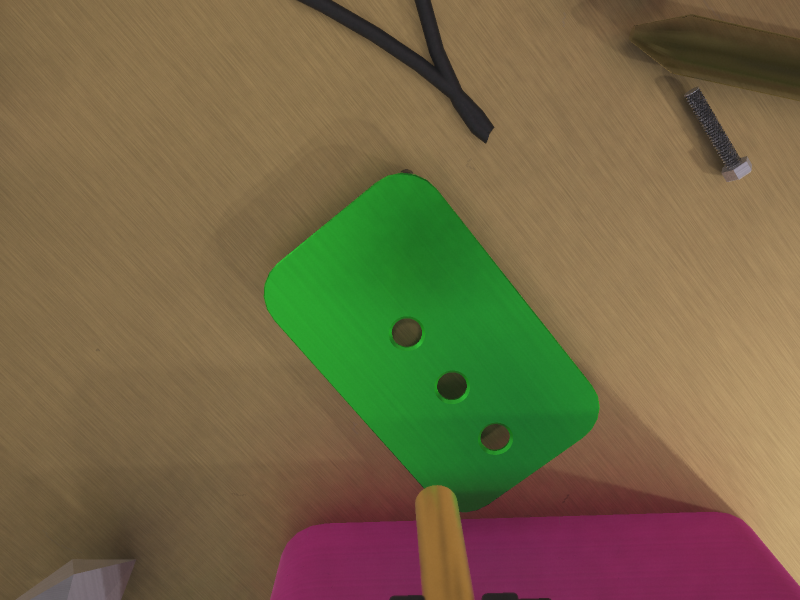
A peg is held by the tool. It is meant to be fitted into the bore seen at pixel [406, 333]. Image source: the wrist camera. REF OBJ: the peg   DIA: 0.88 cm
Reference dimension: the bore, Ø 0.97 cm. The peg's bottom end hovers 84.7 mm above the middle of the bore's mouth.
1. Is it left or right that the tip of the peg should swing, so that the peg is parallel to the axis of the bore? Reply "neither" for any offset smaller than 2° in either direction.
neither

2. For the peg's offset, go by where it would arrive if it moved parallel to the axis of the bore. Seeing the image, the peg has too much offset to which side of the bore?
The right

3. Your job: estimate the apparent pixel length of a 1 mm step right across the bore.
3.2

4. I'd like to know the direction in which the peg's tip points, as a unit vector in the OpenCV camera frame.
[-0.02, -0.29, 0.96]

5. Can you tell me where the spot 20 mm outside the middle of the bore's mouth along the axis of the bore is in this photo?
(407, 354)

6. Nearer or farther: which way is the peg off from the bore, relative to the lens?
Farther

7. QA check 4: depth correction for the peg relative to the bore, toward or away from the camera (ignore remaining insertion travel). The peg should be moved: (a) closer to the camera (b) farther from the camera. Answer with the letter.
a

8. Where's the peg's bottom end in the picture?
(436, 503)

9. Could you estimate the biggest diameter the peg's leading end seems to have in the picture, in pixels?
42 px

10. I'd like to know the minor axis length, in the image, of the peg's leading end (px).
37 px

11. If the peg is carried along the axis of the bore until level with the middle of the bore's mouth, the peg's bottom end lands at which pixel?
(422, 363)

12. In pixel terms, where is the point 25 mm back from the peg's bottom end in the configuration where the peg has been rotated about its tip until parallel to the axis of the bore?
(443, 579)

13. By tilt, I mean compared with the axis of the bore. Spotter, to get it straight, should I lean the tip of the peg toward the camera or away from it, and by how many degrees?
Away from the camera, 2°

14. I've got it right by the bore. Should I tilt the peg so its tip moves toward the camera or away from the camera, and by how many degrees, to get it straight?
Tip away from the camera, 2°

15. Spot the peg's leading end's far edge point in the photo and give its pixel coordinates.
(437, 522)

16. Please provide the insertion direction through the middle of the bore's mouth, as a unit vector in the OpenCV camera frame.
[0.00, -0.26, 0.97]
